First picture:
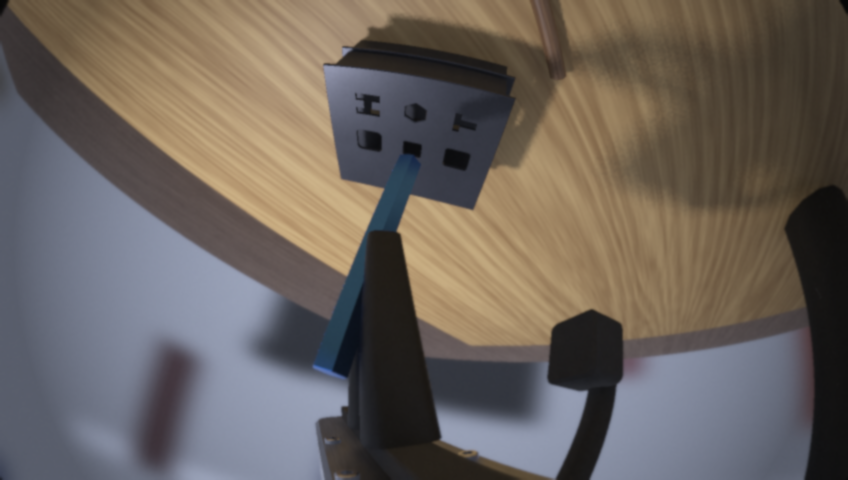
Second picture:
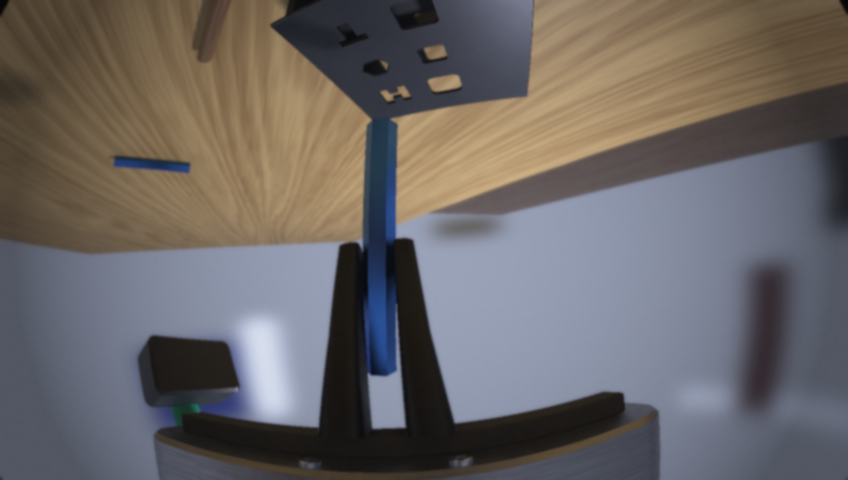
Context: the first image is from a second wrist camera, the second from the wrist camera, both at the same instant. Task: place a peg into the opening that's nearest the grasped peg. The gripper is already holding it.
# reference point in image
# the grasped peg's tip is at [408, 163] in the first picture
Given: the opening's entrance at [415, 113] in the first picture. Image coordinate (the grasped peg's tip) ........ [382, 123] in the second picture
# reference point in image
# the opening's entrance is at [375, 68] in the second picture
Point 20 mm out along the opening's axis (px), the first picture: [402, 142]
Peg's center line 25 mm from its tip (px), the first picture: [388, 211]
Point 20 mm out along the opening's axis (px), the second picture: [376, 113]
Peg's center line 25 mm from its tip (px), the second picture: [379, 199]
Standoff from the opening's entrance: 27 mm
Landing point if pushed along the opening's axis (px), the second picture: [380, 59]
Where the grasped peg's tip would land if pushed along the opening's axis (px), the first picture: [424, 122]
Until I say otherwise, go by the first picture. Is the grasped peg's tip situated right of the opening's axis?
Yes
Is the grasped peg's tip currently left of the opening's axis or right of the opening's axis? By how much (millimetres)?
5 mm right
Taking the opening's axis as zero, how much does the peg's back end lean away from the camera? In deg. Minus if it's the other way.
-5
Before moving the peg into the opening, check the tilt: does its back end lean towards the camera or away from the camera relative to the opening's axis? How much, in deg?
5° towards
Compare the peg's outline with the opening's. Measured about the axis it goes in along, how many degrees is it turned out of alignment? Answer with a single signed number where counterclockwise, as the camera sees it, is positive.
-16 degrees
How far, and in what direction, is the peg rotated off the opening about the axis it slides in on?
16 degrees clockwise
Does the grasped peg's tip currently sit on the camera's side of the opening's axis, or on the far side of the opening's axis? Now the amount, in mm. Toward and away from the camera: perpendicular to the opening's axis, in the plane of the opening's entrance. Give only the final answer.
2 mm to the far side
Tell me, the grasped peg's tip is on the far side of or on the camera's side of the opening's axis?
Far side
